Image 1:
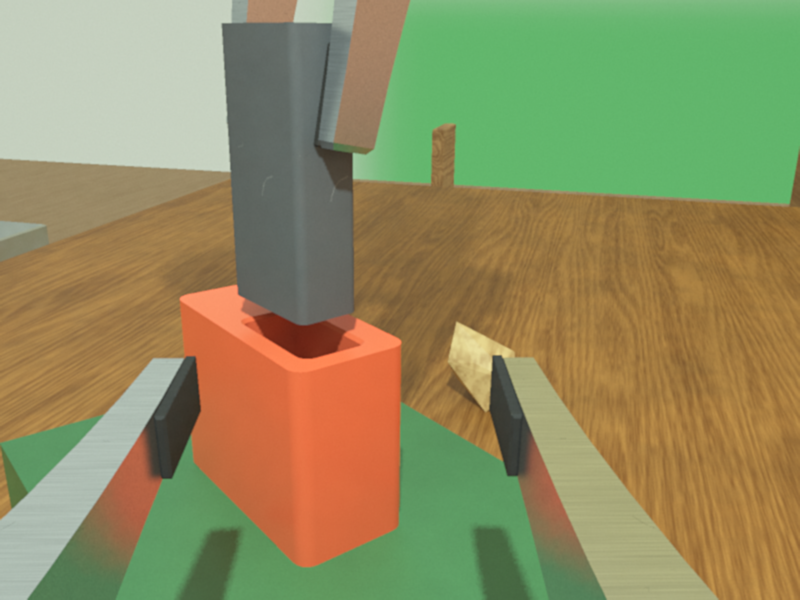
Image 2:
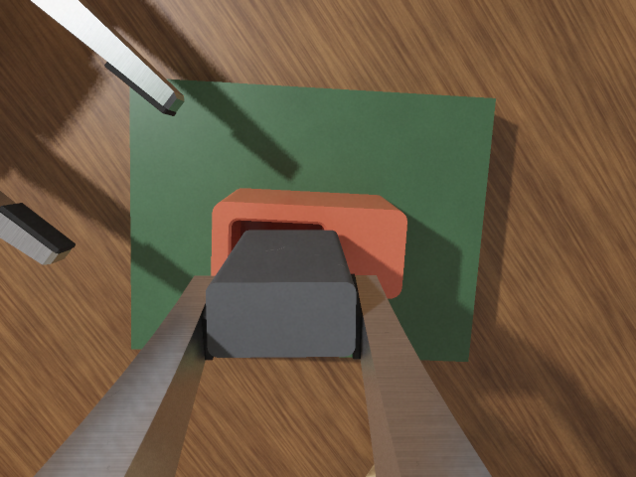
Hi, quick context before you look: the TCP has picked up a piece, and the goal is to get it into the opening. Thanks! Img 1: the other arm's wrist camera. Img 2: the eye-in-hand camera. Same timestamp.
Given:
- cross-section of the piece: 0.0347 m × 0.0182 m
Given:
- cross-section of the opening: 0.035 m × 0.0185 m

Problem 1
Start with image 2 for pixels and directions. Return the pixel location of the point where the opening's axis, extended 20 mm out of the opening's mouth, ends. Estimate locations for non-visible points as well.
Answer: (274, 258)

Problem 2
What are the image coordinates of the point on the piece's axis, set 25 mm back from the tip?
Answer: (288, 270)

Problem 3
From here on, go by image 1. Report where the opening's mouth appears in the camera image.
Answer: (300, 331)

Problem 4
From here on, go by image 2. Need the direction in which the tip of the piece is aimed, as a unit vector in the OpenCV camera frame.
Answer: [-0.03, -0.17, 0.98]

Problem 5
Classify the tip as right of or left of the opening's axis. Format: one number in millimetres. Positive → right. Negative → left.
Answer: 5.2

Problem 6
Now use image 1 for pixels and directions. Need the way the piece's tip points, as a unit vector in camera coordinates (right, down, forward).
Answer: [-0.01, 0.95, 0.32]

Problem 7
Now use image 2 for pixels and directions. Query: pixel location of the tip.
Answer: (290, 254)

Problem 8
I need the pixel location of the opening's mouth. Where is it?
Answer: (277, 246)

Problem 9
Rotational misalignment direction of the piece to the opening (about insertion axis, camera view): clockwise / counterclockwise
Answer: counterclockwise

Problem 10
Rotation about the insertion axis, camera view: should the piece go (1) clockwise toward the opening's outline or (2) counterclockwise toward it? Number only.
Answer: 1

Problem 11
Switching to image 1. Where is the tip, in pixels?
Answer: (294, 302)

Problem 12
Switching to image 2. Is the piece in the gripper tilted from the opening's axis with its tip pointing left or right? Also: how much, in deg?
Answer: 0°

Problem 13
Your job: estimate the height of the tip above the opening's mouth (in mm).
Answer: 6.8 mm

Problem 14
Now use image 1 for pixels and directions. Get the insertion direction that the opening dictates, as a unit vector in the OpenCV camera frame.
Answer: [-0.01, 0.95, 0.32]

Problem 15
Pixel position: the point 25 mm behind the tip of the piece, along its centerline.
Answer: (291, 214)

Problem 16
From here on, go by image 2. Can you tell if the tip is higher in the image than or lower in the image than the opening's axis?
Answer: Lower

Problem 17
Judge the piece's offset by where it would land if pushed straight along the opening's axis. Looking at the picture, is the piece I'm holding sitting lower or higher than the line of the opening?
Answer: lower

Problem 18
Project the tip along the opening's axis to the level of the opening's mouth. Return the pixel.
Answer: (291, 250)

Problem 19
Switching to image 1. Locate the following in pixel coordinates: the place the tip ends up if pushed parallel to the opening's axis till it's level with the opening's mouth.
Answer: (295, 324)

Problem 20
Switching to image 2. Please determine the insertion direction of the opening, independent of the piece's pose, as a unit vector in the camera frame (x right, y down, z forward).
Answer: [-0.03, -0.17, 0.98]

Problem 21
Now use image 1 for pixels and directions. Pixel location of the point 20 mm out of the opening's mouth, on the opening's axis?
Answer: (298, 261)
